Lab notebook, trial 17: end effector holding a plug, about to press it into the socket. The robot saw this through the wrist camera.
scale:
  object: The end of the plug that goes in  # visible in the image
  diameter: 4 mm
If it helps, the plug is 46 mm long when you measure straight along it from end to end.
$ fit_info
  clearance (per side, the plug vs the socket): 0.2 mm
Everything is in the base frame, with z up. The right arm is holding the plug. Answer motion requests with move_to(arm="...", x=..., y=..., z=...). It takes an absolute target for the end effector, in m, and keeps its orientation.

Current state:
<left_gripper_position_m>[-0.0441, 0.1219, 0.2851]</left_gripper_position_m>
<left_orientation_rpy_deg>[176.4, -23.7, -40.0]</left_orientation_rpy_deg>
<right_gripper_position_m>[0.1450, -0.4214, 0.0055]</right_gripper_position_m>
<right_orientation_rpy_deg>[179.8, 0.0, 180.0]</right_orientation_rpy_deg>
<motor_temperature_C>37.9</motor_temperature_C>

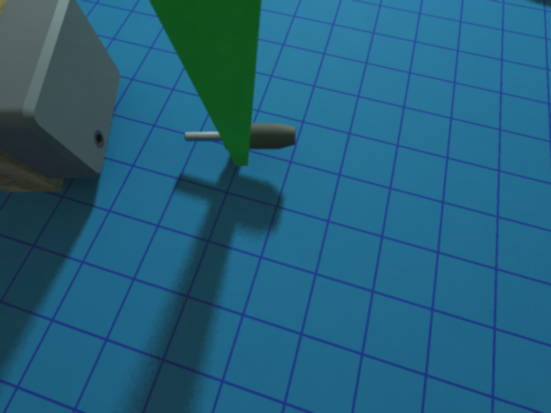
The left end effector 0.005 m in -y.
move_to(arm="left", x=-0.0441, y=0.1169, z=0.2851)
